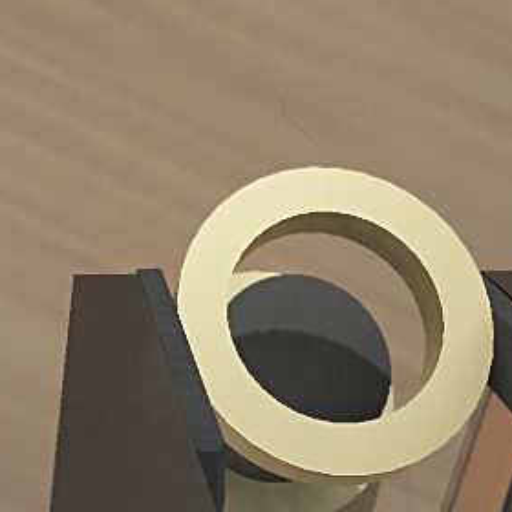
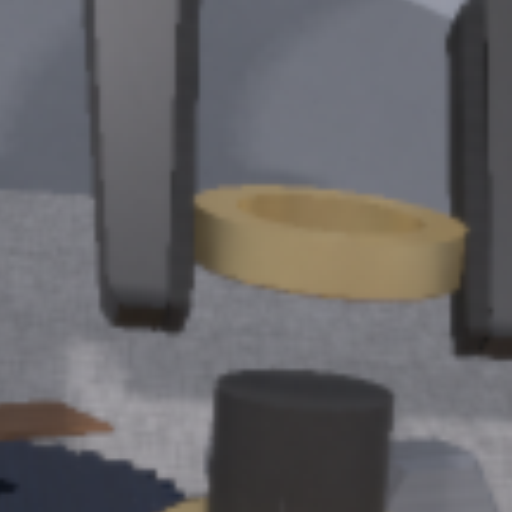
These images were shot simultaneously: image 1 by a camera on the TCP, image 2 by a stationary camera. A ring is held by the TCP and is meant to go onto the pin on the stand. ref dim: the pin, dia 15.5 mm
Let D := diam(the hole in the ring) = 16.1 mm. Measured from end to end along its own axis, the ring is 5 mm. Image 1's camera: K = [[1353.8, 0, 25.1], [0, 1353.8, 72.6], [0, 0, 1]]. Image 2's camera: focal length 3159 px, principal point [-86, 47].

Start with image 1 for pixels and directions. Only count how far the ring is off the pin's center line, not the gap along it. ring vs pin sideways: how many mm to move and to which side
0.9 mm, right

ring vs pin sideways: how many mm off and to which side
0.9 mm, left

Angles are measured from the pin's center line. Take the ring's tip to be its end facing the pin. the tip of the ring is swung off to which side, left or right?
right

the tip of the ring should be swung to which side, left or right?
left
